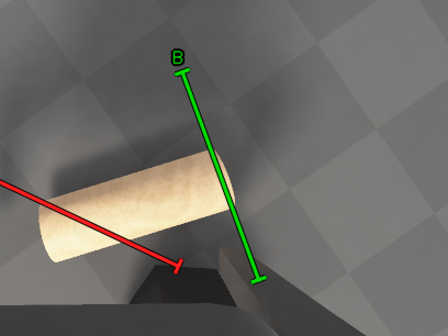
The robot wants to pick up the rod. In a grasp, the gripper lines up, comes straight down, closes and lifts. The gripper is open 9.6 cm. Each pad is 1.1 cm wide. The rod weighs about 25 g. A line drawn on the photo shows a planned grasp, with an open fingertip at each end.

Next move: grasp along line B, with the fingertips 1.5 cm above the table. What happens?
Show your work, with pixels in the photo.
Open fingertips: (182, 72) and (258, 279)
Way in: clear.
The fingers overlap it by 1.1 cm from their tips.
Width at the pads: 2.5 cm
Once gripped, the pads press on it about 5° from head-on.
Weight: about 25 g
Center of mass: (135, 204), 3.8 cm horizontally from the middle of where it's gripped
The pads can hold that.
Answer: It's held firmly, and lifts cleanly.
